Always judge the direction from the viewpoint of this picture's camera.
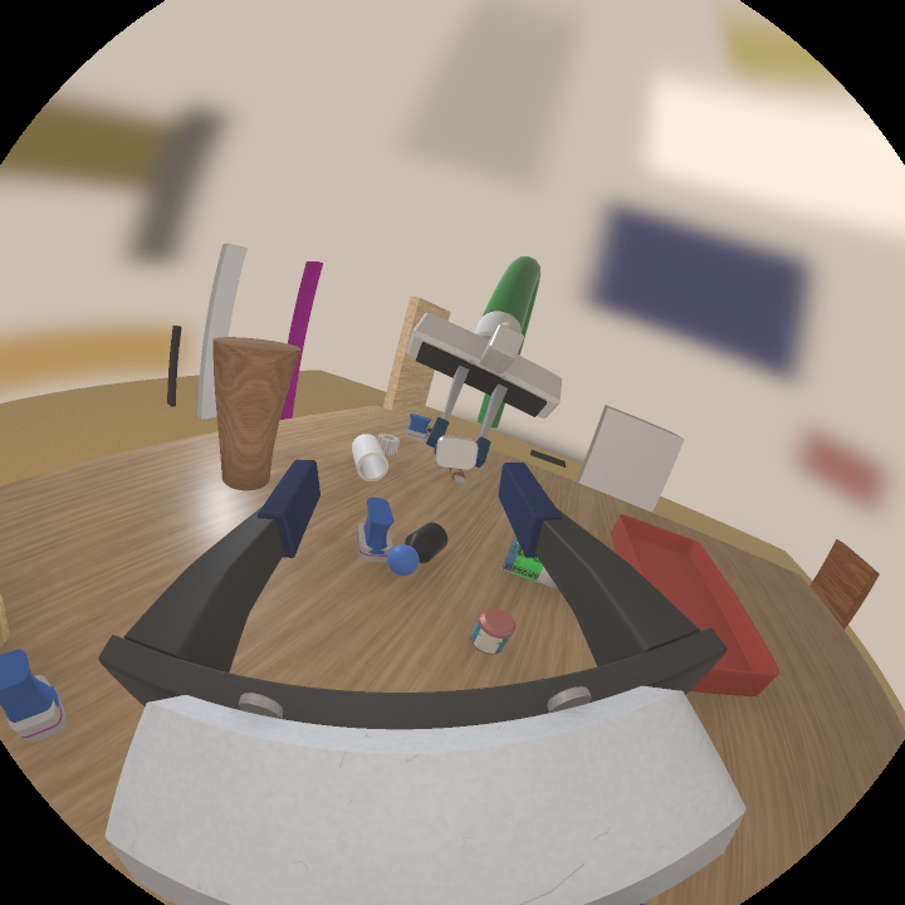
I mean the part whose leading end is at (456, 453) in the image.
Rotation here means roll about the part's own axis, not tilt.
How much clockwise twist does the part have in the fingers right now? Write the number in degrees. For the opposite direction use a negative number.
-18
